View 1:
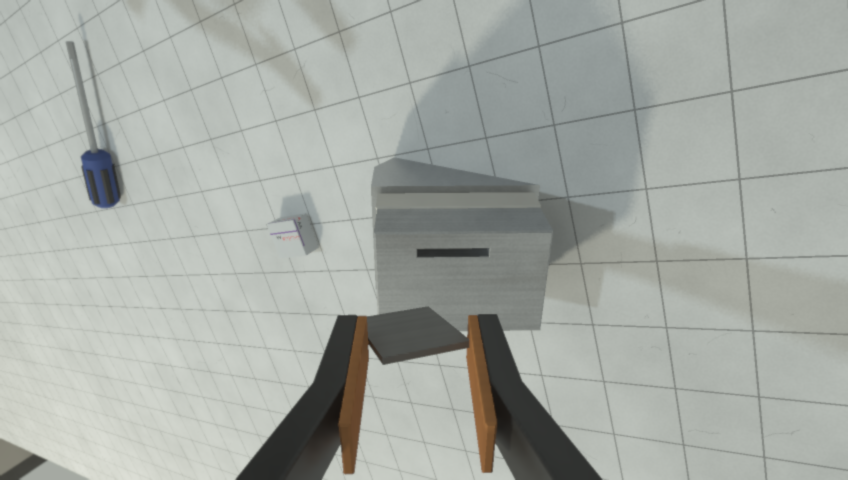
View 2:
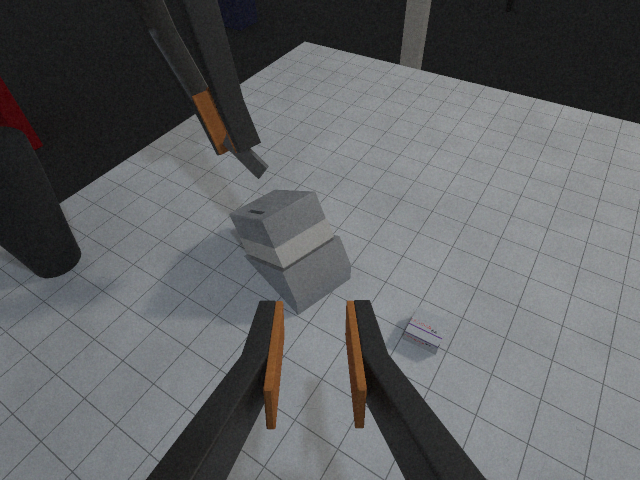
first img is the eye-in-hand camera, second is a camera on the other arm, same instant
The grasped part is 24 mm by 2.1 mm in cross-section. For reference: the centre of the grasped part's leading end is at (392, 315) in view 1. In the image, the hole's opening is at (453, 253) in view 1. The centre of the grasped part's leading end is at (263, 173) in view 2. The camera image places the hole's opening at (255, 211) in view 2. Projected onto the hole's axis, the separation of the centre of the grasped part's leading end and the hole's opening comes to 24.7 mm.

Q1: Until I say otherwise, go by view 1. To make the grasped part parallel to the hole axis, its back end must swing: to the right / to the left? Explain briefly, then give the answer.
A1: Leading end at (392, 315)
30 mm back along its center line: (425, 349)
If it were straight, that would be at (389, 382)
The difference has a component of 38.3 px to the right
At about 3.86 px/mm, that's 38.3 / 3.86 = 9.9 mm
Its back end leans asin(9.9 / 30) = 19° that way, so its leading end points to the left
Answer: left

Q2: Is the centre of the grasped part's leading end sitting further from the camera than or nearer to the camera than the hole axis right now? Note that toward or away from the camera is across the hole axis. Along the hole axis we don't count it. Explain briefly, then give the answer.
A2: View 1: leading end at (392, 315), hole at (453, 253)
View 2: leading end at (263, 173), hole at (255, 211)
Let g be the gap along the axis, d the offset away from view 1's camera, and s the offset to the right in view 1
s ≈ -21.2 mm
In view 1 it looks 16.1 mm out along the axis: 0.48 g + 0.87 d + 0.11 s = 16.1
In view 2 it looks 20.1 mm out along the axis: 0.97 g + 0.09 d + 0.21 s = 20.1
Solving: g = 24.6 mm, d = 7.6 mm
Answer: further

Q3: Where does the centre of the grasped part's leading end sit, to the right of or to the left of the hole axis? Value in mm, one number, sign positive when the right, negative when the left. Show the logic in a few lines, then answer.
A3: Leading end at (392, 315), hole at (453, 253)
Gap along the axis ≈ 24.7 mm
Pushed straight in, it lands at (394, 274)
Its miss has a component of 60.2 px to the left
Scale that way ≈ 2.84 px/mm
Offset = 60.2 / 2.84 = 21.2 mm
Answer: -21.2

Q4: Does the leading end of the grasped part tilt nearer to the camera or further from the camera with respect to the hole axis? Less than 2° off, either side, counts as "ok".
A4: further

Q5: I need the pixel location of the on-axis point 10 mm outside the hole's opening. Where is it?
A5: (455, 267)

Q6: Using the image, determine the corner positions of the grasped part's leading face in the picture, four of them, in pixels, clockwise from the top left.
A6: (354, 318), (428, 306), (428, 312), (354, 324)

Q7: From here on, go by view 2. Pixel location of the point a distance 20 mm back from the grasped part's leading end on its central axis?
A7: (240, 150)

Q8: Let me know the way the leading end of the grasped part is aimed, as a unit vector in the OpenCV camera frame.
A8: [0.71, 0.69, 0.16]

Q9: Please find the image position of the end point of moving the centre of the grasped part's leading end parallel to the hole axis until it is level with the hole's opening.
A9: (278, 208)
